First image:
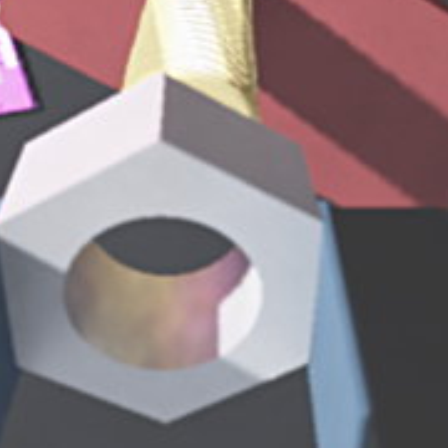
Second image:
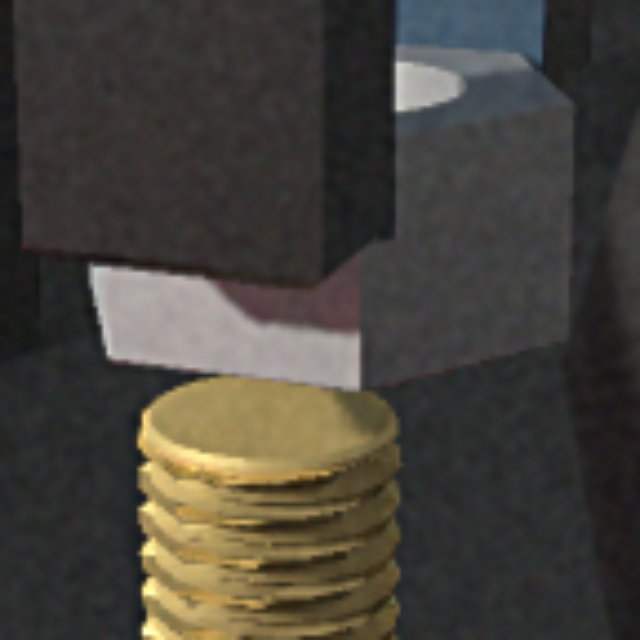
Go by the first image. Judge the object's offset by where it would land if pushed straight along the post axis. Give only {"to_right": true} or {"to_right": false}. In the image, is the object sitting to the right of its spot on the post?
{"to_right": false}
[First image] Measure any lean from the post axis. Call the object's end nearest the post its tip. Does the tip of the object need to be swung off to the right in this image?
Yes.
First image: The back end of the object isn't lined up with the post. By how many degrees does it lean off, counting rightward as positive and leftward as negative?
+2°
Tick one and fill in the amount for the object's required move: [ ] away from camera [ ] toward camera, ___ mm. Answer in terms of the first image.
Toward camera, 5.1 mm
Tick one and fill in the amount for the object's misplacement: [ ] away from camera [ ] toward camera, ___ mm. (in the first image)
Away from camera, 5.1 mm
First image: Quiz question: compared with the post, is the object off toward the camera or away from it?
Away from it
